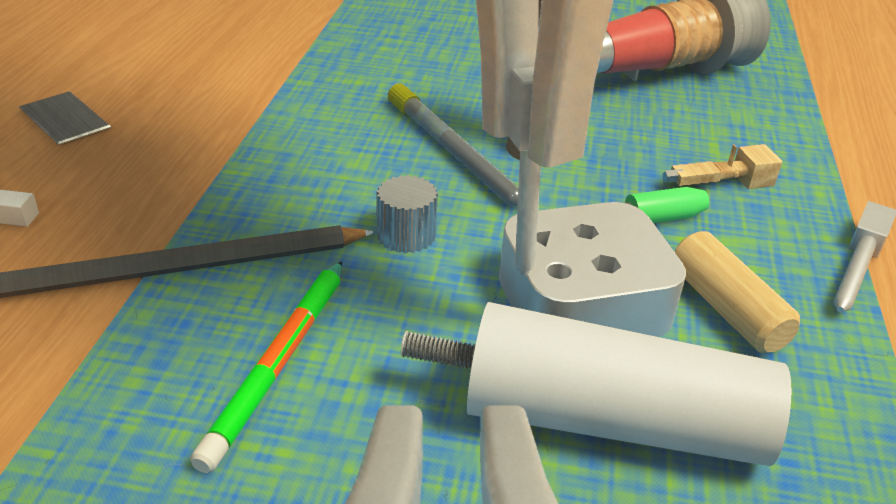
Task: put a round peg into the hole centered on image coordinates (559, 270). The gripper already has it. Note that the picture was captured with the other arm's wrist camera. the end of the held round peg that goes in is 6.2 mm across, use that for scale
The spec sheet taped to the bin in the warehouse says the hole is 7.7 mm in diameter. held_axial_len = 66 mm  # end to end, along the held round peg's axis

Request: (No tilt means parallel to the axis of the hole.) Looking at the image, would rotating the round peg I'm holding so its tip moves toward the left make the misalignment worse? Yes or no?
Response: No

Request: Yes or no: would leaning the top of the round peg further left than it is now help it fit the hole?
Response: no

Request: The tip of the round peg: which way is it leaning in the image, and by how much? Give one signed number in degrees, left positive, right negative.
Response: -4°

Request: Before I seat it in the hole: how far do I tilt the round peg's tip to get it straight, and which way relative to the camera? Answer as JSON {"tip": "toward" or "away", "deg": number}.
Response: {"tip": "away", "deg": 5}

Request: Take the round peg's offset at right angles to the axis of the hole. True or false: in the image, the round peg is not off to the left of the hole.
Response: False

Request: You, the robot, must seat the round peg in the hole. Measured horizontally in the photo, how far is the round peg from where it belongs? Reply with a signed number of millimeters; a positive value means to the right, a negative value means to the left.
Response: -10.7 mm

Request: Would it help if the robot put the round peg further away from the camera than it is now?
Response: Yes

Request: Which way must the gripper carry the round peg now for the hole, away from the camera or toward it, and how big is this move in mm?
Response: Away from the camera, 7.2 mm.
